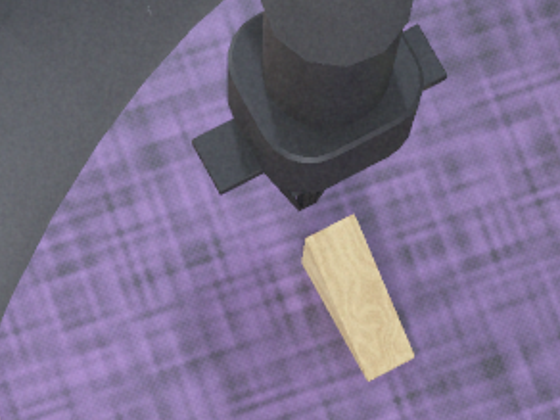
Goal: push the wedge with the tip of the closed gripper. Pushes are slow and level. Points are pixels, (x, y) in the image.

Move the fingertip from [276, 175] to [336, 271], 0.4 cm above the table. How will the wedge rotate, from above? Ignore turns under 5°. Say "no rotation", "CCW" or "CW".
no rotation
